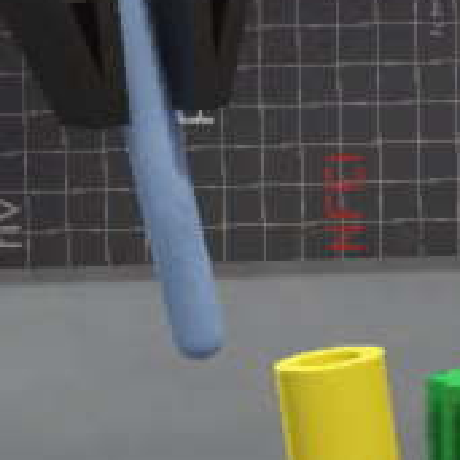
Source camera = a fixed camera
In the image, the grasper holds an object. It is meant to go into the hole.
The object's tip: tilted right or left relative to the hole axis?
Right
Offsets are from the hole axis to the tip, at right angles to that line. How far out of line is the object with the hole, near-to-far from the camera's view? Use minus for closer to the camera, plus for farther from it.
-3 mm
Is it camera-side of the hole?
Yes.
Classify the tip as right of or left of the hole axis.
Left
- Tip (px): (204, 358)
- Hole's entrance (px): (329, 359)
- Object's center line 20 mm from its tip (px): (151, 132)
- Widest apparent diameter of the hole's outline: 65 px
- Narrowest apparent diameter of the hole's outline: 11 px
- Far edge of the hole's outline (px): (327, 353)
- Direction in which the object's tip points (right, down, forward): [0.23, 0.96, 0.18]
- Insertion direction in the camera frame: [0.16, 0.97, 0.16]
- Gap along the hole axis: 2 mm
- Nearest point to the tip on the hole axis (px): (325, 333)
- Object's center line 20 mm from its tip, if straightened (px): (168, 128)
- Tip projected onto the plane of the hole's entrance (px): (208, 384)
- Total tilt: 4°
